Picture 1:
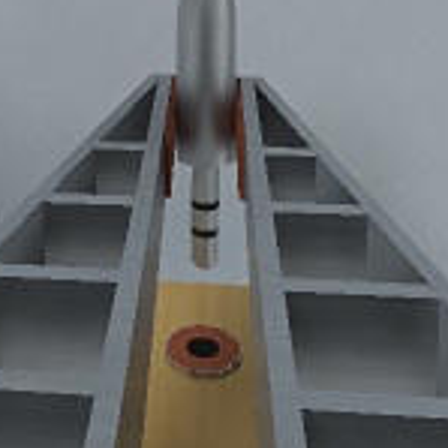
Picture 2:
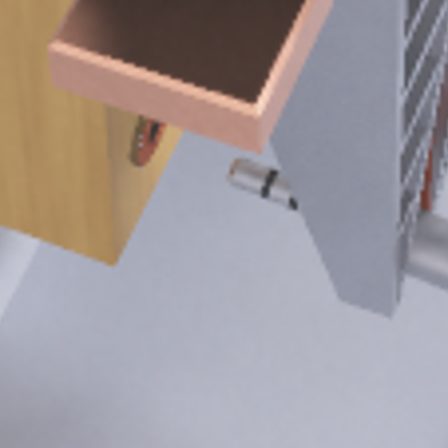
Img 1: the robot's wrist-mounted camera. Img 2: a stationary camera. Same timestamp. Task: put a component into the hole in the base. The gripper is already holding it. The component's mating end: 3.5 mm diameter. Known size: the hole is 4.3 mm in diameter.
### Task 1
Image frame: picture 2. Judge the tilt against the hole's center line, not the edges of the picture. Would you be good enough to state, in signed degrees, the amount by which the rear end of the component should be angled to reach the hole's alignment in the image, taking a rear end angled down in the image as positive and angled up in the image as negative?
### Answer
-2.1°

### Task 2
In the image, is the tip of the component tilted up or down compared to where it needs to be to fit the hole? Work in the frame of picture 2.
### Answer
up

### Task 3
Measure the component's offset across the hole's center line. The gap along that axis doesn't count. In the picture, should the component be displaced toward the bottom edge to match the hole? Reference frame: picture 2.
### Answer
No

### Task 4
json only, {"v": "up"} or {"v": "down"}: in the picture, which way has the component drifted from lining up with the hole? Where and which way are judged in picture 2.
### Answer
{"v": "down"}

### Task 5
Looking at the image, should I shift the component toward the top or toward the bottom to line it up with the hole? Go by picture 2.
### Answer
Shift it toward the top of the image.

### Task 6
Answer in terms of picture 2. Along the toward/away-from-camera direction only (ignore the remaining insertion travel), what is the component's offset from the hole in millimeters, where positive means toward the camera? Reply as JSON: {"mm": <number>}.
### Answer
{"mm": -2.4}

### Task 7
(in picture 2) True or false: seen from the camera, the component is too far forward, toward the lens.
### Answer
False

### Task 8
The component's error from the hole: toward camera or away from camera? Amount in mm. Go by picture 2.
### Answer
Away from camera, 2.4 mm.

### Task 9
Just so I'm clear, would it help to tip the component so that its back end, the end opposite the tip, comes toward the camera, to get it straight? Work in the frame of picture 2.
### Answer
Yes
